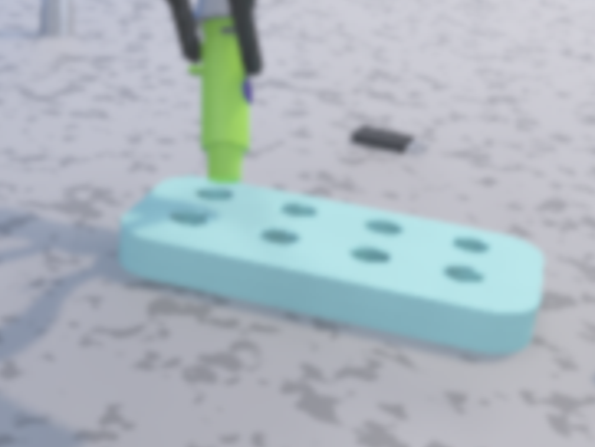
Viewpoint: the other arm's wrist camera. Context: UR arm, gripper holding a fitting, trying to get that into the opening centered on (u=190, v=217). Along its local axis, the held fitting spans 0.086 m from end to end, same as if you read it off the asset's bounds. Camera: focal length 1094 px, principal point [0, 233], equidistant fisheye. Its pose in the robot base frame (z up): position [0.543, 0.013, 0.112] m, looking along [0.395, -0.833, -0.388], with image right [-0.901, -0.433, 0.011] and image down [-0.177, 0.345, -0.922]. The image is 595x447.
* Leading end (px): [224, 180]
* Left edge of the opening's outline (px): [170, 216]
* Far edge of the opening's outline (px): [191, 210]
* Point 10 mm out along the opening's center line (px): [193, 180]
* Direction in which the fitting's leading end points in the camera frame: [-0.06, 0.99, -0.16]
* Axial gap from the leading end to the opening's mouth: 0.88 cm
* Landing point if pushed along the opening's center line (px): [221, 212]
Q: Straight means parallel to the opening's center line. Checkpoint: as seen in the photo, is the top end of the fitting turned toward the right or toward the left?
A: left
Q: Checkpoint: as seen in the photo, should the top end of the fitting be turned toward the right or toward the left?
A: right
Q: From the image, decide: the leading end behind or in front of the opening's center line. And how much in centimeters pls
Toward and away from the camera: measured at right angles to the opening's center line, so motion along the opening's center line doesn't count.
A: Unclear from this view: probably between 0.10 cm in front and 0.90 cm behind. I'd look again from closer, or from another side.
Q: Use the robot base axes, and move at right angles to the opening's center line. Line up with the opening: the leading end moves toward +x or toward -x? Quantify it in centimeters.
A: +x, 0.63 cm
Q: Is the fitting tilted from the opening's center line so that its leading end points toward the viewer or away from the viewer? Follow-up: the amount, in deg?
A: Toward, 32.1 degrees
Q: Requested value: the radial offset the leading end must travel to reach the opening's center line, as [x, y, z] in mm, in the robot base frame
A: [6.3, 7.5, 0.0]
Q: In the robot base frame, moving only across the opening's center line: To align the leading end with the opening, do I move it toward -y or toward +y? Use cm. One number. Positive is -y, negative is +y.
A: -0.75
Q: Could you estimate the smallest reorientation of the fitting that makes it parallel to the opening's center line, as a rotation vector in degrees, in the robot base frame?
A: [-30, -11, 0]
